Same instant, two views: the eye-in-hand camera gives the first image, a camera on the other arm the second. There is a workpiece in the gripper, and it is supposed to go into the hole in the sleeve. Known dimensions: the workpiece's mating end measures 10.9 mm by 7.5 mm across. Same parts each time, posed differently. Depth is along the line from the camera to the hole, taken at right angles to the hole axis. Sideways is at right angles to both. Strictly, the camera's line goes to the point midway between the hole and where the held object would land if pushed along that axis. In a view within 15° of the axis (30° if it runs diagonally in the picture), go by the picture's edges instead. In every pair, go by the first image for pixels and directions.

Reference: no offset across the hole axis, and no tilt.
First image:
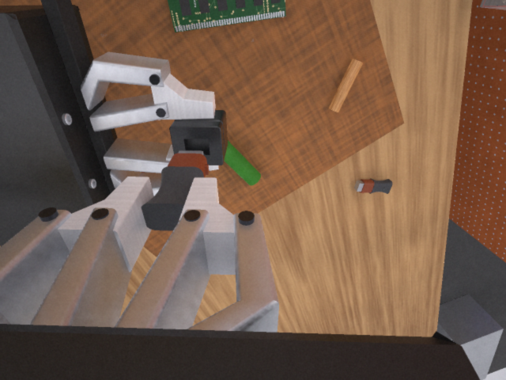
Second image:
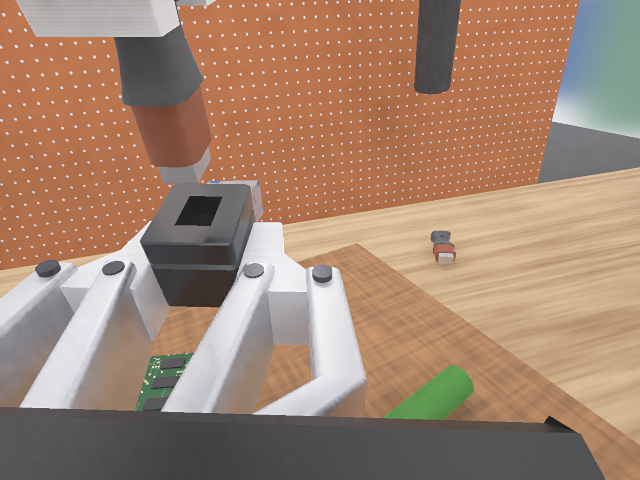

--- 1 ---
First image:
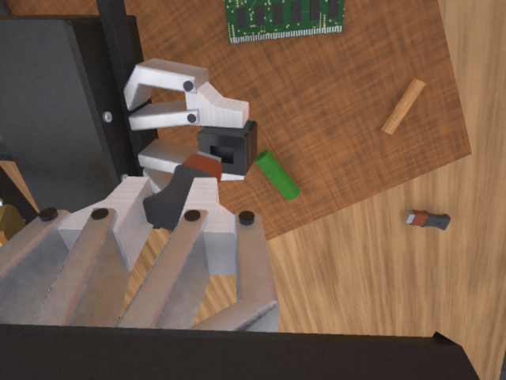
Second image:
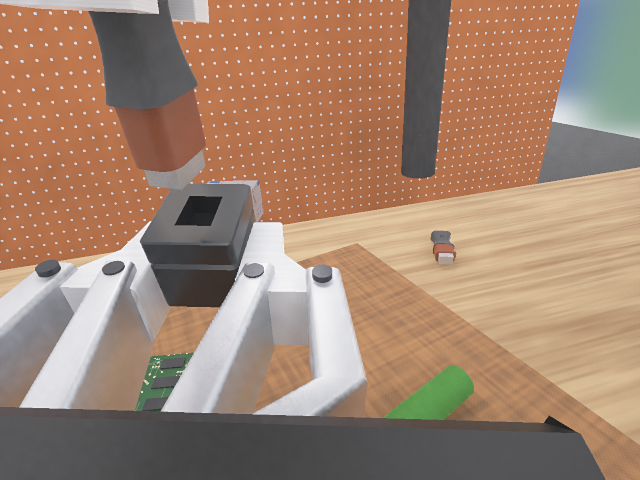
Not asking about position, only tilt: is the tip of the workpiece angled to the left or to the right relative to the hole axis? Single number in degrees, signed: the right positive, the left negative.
-1
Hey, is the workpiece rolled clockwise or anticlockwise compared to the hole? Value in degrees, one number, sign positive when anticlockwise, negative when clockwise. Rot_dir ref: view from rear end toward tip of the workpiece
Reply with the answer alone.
-12
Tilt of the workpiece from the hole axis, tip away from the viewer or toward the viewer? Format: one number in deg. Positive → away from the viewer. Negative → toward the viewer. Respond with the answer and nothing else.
+1
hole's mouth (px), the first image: (221, 154)

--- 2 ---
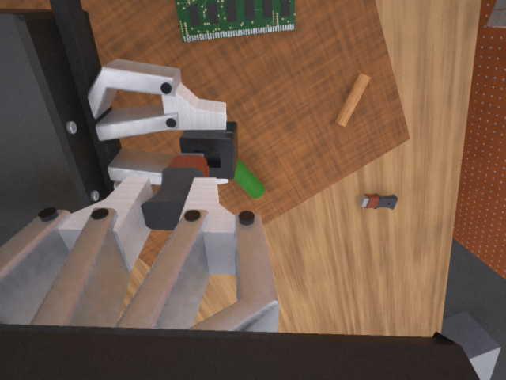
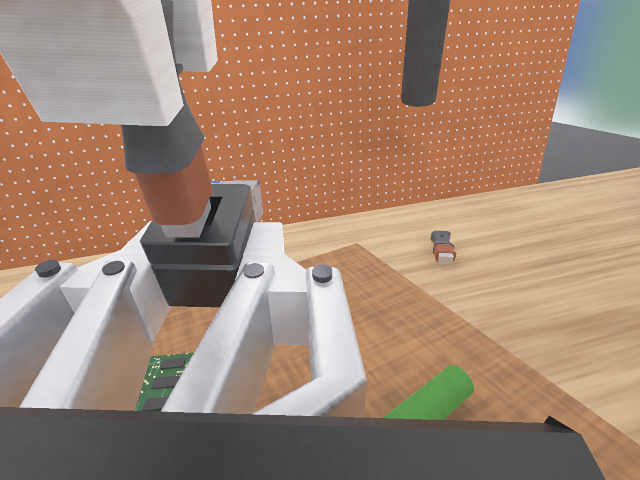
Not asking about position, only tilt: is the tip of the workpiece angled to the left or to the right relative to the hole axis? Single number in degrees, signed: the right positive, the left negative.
0
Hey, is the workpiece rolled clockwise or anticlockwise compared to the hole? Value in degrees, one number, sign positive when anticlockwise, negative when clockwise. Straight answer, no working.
+1
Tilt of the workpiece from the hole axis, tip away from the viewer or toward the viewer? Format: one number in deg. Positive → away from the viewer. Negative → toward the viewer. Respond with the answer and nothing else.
0
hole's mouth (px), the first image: (207, 159)

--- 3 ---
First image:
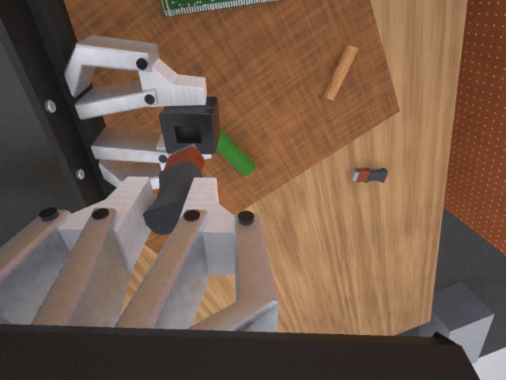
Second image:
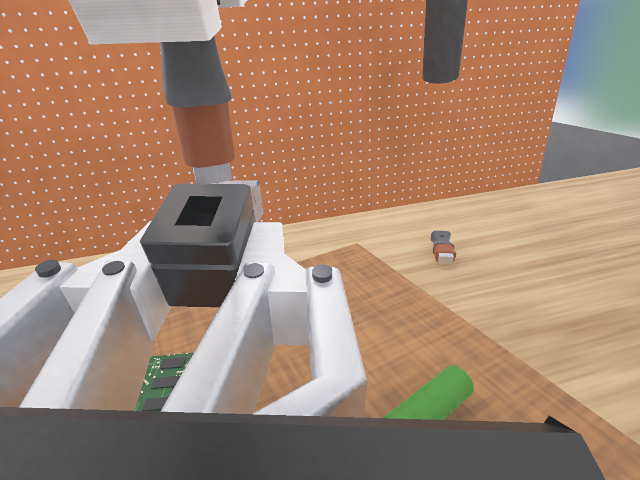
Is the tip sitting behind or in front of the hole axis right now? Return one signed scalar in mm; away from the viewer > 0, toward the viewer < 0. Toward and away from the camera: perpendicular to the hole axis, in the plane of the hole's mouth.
+3
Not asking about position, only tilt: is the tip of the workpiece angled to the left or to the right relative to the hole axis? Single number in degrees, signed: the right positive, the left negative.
-2
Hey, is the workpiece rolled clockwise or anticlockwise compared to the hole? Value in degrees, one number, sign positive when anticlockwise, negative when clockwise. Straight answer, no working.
+24
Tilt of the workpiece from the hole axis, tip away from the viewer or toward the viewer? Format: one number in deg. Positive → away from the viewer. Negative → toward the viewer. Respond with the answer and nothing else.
-1
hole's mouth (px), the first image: (188, 134)

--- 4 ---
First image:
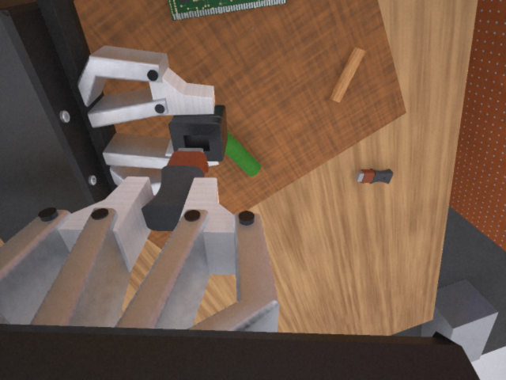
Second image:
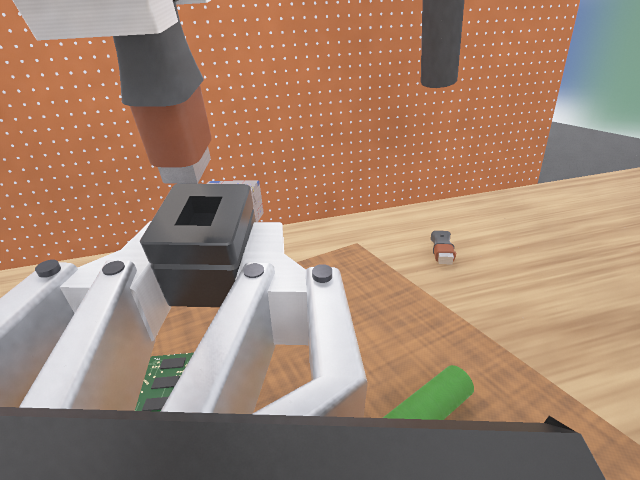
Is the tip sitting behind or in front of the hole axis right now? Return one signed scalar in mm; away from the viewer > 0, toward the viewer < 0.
0
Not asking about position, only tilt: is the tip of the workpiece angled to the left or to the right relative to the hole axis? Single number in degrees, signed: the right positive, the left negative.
0
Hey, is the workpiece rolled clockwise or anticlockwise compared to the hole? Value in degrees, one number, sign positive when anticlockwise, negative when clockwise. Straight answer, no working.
0
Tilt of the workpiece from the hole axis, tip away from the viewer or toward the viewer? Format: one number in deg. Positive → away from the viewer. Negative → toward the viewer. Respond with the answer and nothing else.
0
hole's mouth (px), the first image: (196, 143)
